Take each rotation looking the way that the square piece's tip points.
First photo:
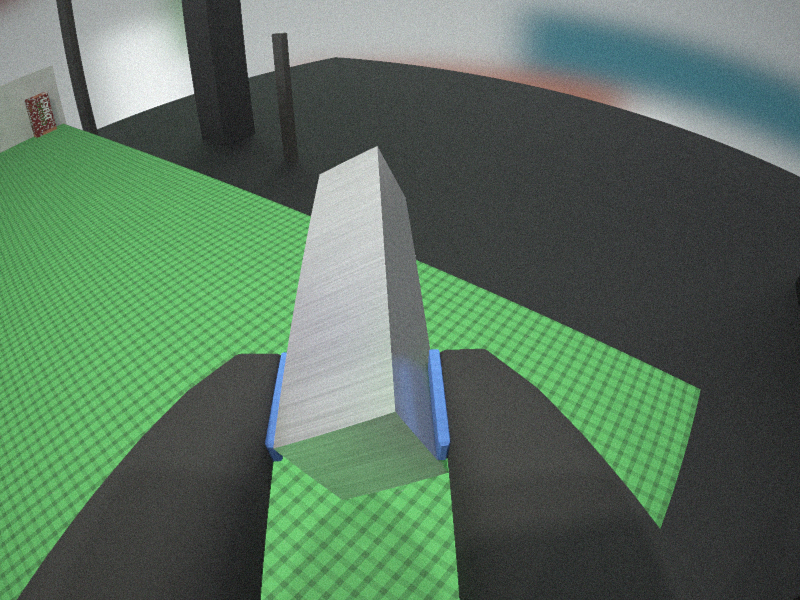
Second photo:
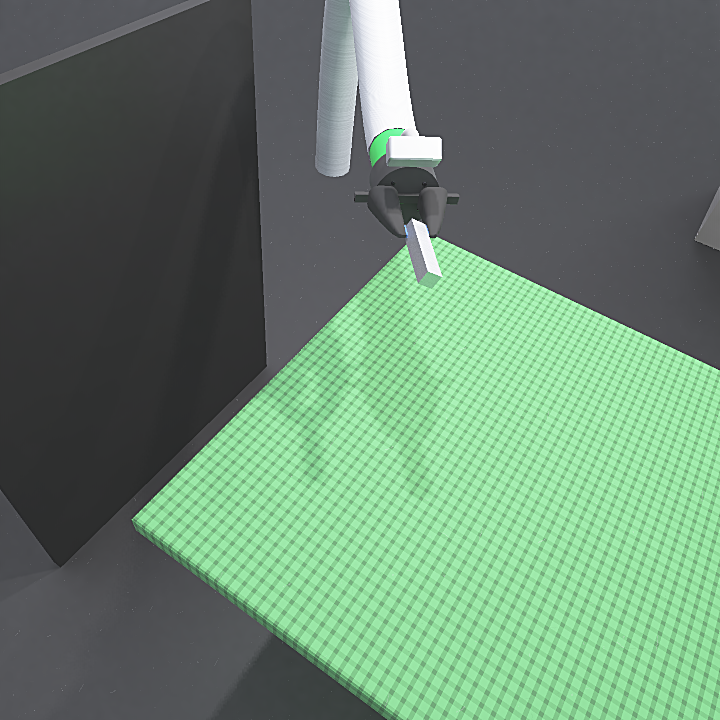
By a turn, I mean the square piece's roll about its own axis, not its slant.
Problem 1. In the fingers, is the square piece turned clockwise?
no
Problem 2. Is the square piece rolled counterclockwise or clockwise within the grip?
counterclockwise
